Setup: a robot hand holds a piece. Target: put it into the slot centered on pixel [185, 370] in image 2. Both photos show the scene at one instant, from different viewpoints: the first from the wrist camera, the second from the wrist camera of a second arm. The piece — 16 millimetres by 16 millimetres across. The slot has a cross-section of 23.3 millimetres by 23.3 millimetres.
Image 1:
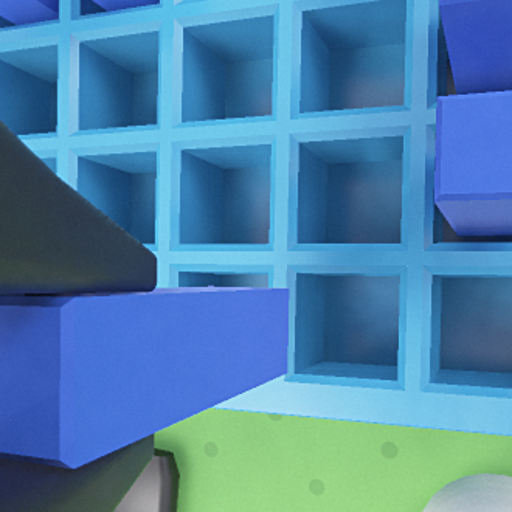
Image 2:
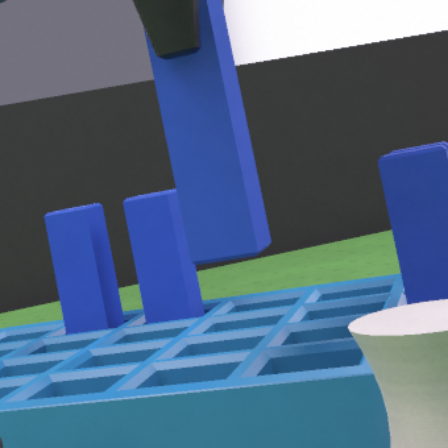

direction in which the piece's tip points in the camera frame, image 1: [0.38, -0.02, 0.92]
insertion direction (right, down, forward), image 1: [0.38, -0.01, 0.93]
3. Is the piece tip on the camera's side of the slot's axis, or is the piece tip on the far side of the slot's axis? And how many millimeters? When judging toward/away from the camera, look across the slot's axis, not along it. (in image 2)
5 mm to the camera's side
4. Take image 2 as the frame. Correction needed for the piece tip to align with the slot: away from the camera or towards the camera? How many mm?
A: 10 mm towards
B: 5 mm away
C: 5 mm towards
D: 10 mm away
B
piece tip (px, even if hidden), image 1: [249, 328]
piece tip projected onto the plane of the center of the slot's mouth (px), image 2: [254, 362]
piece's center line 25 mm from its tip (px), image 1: [197, 339]
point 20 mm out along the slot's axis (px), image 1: [183, 324]
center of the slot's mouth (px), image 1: [218, 320]
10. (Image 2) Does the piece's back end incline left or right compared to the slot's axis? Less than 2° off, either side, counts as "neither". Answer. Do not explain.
neither
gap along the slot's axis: 26 mm
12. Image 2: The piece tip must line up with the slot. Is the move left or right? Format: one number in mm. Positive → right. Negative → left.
-16
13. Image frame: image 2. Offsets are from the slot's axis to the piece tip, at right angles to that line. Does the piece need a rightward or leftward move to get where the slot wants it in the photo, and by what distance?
Leftward, 16 mm
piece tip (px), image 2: [232, 255]
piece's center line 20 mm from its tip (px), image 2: [215, 172]
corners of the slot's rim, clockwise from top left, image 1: [175, 271], [266, 272], [264, 372], [173, 366]
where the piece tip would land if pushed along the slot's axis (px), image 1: [287, 322]
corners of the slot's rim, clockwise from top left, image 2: [125, 388], [155, 363], [243, 353], [220, 378]
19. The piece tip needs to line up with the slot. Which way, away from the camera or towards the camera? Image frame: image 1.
away
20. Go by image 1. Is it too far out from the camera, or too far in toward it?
Too far in toward the camera, 17 mm.
